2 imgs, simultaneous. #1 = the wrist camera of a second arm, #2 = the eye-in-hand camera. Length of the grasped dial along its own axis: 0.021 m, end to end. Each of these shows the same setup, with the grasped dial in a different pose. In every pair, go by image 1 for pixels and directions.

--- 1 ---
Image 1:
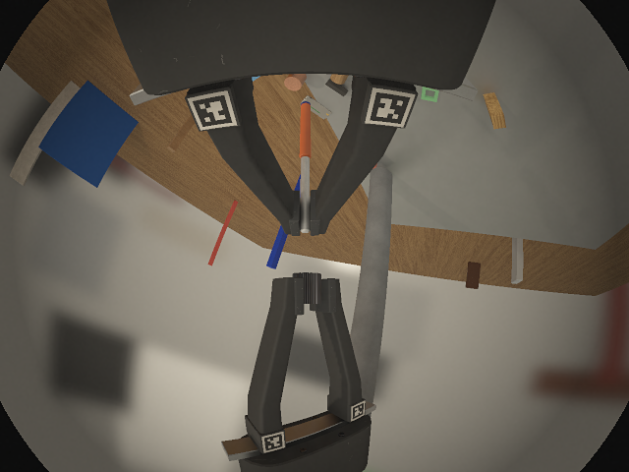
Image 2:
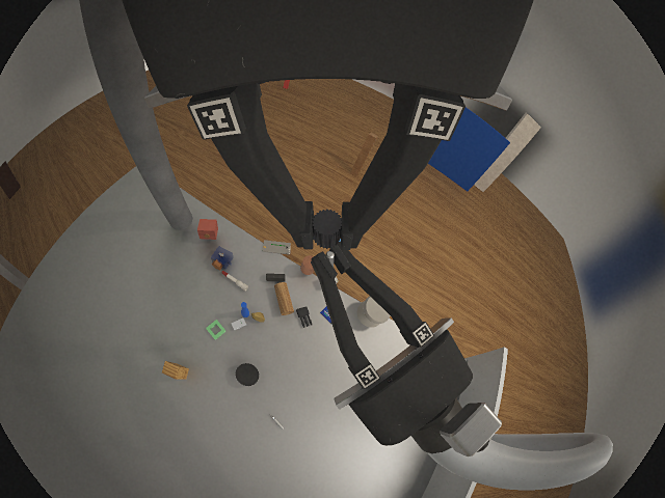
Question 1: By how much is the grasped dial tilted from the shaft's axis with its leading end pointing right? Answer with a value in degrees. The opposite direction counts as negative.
1
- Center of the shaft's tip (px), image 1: (305, 232)
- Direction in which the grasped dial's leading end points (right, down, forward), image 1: [0.00, -0.96, 0.27]

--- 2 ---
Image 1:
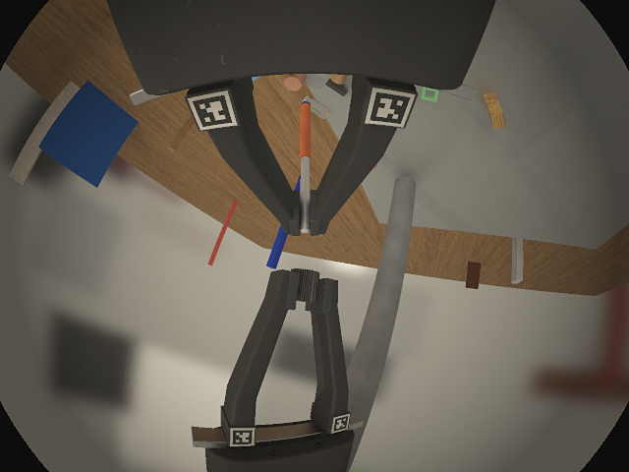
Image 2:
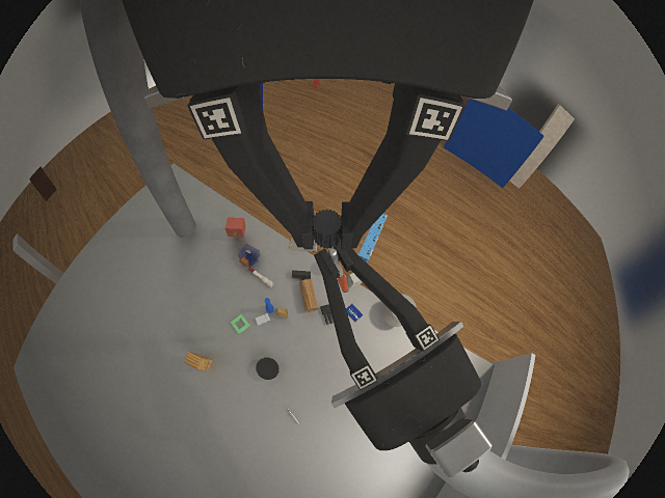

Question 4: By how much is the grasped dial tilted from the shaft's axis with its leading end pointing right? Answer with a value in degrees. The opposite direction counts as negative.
7
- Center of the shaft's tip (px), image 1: (305, 232)
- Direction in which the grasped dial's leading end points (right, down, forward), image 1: [0.11, -0.94, 0.32]

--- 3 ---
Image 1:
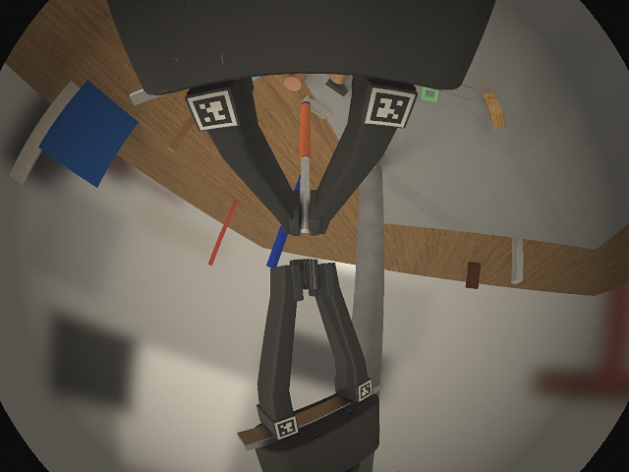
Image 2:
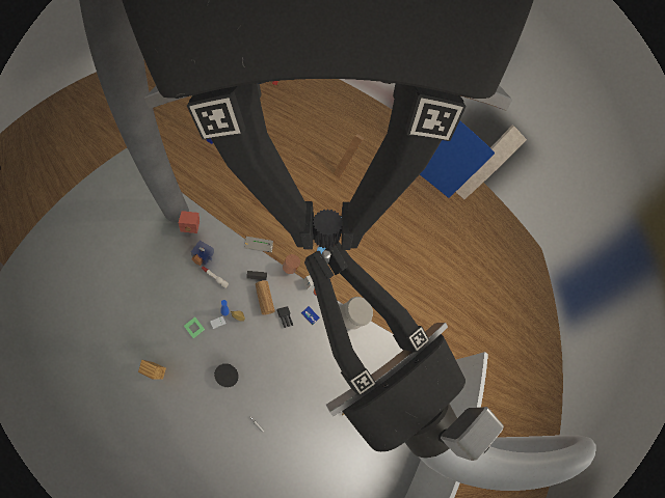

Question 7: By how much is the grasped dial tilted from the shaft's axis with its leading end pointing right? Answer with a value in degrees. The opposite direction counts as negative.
-2
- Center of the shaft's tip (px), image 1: (305, 232)
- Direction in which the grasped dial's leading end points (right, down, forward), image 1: [-0.05, -0.97, 0.23]

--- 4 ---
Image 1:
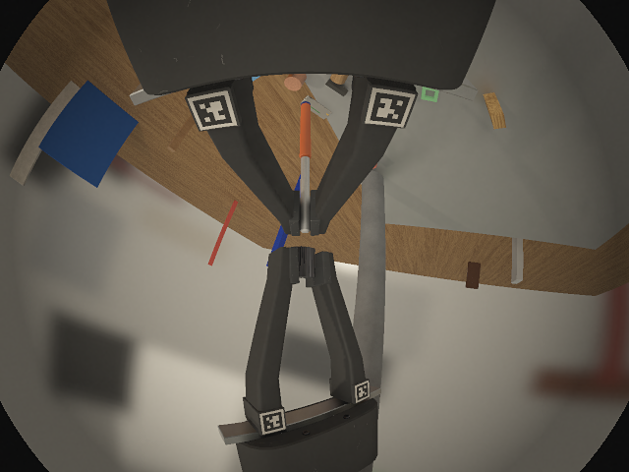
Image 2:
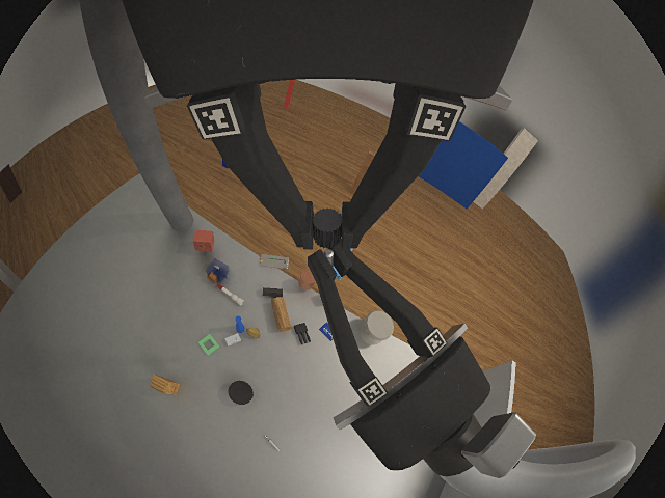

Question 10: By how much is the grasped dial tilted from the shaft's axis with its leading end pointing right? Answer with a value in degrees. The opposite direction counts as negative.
1
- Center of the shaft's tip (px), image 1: (305, 232)
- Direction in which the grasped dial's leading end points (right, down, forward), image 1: [0.01, -0.97, 0.25]
